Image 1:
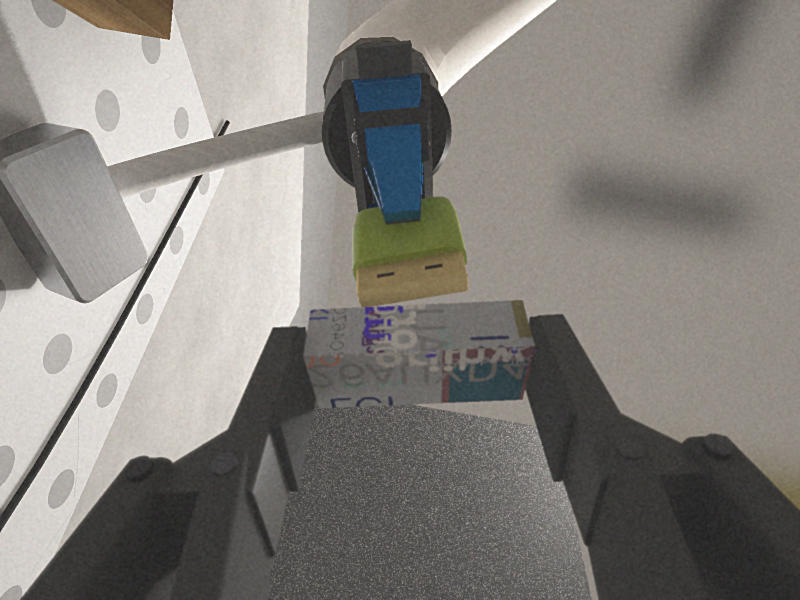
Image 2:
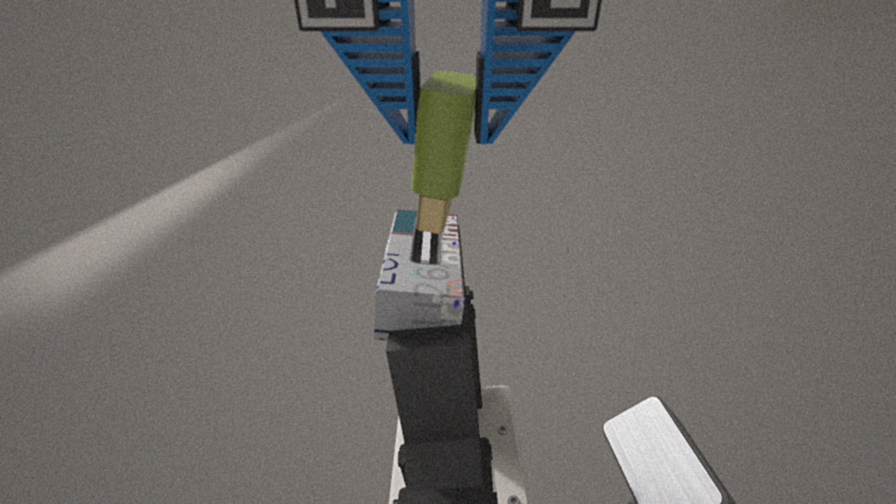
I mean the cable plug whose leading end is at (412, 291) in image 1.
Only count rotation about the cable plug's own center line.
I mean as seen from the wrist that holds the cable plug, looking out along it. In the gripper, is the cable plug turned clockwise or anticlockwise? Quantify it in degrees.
6° clockwise
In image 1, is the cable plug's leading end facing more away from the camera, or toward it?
Toward
